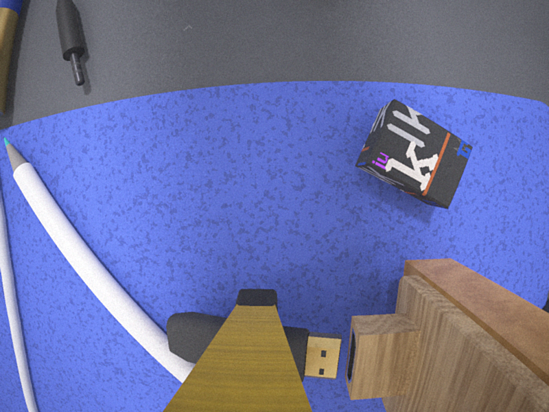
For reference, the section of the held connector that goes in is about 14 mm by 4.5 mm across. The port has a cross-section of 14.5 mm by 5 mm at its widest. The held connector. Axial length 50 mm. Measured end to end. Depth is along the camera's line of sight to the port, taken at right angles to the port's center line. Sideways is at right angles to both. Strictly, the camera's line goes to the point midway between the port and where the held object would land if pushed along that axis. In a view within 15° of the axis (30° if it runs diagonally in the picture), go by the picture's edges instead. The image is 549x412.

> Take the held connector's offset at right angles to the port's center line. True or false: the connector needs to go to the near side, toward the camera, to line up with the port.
True
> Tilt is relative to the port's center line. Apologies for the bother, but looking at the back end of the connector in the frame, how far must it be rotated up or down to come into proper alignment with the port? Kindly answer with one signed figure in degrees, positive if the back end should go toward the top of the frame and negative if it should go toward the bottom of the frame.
-7°
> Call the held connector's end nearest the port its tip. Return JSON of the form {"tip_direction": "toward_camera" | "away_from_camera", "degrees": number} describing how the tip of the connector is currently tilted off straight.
{"tip_direction": "toward_camera", "degrees": 8}
